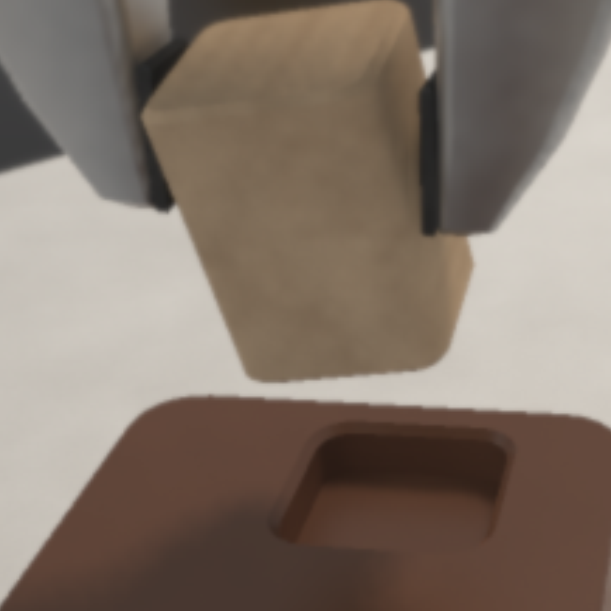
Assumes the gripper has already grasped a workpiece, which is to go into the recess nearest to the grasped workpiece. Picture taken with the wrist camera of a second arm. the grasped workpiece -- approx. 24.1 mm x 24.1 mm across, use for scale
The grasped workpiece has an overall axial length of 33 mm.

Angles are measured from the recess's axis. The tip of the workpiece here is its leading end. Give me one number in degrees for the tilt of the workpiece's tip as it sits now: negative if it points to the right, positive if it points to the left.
-10°
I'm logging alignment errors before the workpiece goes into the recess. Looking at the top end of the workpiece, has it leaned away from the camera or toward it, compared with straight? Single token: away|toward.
toward
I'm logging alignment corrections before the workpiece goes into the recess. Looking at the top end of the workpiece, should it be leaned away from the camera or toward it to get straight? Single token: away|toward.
away
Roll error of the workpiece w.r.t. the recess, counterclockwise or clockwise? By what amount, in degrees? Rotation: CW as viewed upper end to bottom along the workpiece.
0 deg
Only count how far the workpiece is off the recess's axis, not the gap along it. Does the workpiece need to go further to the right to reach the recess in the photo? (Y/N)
Y
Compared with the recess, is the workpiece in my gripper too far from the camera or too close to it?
It's too close to the camera.
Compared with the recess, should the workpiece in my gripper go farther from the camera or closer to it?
It should go farther from the camera.
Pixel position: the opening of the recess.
(396, 482)
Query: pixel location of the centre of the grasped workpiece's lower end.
(364, 321)
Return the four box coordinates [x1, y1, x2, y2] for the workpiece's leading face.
[248, 261, 472, 385]
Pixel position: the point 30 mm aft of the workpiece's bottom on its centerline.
(284, 76)
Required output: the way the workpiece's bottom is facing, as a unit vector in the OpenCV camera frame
[0.17, 0.74, 0.65]
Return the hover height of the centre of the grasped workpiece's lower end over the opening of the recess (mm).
23.8 mm
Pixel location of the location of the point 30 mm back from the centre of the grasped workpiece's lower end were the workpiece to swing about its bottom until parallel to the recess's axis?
(336, 62)
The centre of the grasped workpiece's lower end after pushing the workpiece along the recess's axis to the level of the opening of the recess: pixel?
(382, 489)
